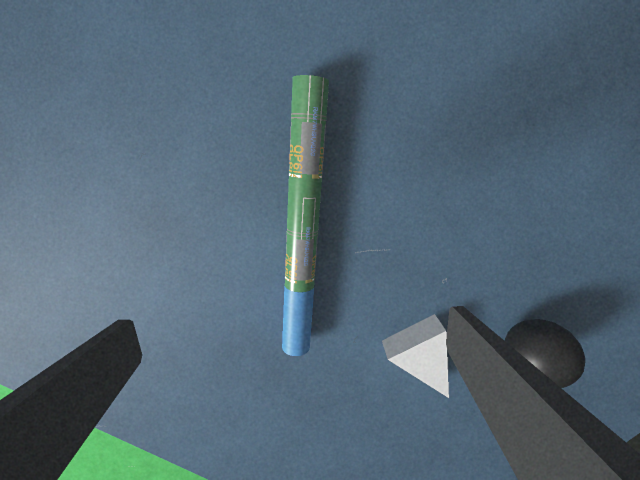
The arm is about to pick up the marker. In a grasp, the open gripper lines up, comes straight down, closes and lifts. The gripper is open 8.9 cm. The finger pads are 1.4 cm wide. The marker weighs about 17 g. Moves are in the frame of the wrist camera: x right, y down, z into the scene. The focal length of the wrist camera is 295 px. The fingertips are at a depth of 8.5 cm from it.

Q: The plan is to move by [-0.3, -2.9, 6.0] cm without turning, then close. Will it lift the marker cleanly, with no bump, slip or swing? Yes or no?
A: No
